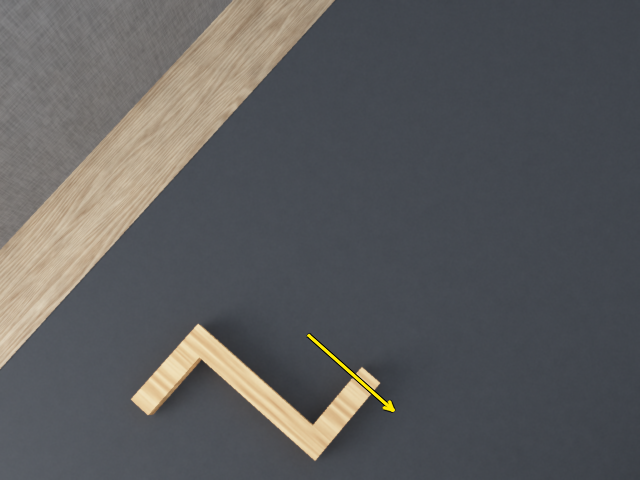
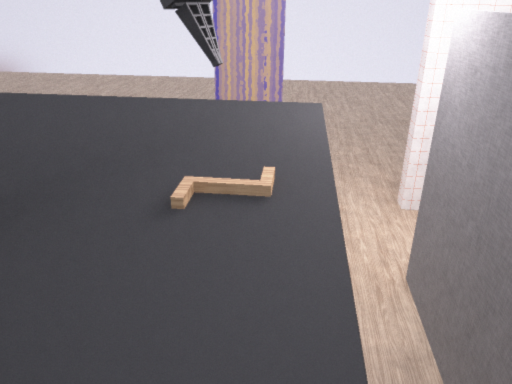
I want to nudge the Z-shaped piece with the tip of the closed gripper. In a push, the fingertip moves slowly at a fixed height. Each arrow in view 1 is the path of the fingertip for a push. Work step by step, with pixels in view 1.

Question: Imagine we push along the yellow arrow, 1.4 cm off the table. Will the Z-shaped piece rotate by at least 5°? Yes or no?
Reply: Center of mass: (256, 391)
Path: (308, 335) to (392, 410)
Looking along the push, its line passes 6.1 cm left of the center of mass.
Pushing on the left turns it clockwise.
Answer: Yes
